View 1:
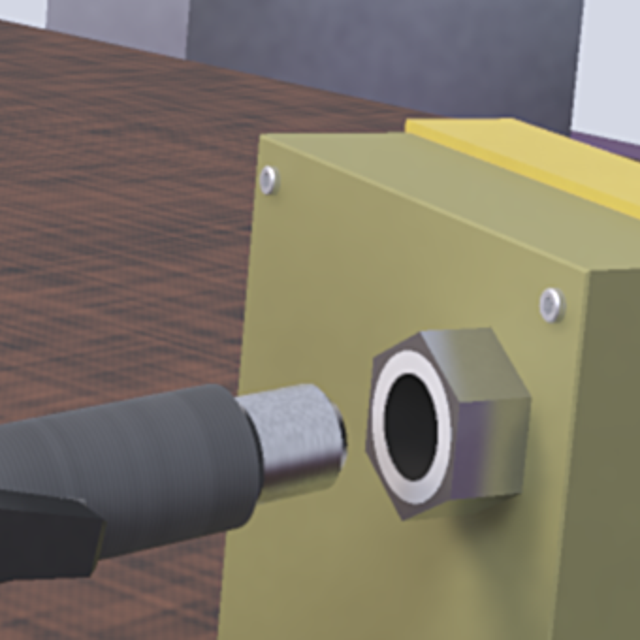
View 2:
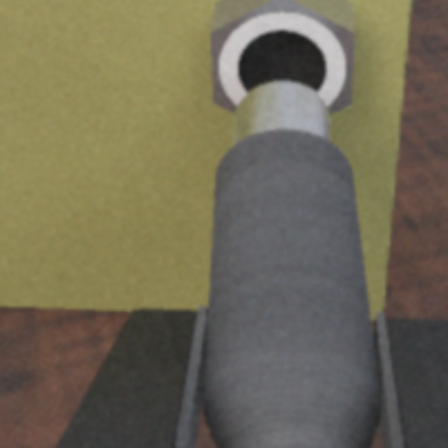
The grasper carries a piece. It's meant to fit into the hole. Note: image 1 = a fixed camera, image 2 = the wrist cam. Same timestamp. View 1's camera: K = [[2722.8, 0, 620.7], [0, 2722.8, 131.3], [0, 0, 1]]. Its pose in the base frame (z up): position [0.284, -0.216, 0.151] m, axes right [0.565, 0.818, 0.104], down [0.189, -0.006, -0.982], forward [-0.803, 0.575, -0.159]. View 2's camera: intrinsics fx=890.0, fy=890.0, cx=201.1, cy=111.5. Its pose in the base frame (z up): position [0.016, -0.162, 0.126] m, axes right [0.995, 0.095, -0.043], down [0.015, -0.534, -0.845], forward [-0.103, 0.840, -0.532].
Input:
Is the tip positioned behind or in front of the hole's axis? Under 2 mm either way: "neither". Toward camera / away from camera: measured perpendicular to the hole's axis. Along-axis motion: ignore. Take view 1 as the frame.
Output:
neither
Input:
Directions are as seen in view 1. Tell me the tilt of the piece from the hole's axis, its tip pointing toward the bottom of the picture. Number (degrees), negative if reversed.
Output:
-6.6
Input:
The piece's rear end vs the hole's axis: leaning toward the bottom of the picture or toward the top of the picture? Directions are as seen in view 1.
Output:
down
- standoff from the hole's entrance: 11 mm
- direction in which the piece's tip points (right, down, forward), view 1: [0.80, -0.12, 0.59]
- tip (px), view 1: (328, 433)
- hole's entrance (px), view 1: (410, 427)
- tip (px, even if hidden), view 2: (281, 111)
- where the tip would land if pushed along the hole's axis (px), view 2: (282, 69)
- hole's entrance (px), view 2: (282, 69)
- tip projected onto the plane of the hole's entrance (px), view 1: (411, 427)
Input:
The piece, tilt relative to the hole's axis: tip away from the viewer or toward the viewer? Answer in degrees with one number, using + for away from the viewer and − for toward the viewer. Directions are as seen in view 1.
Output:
0.3
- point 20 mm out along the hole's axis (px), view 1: (262, 438)
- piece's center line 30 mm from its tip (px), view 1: (95, 483)
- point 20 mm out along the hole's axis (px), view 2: (279, 147)
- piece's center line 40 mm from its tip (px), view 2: (289, 360)
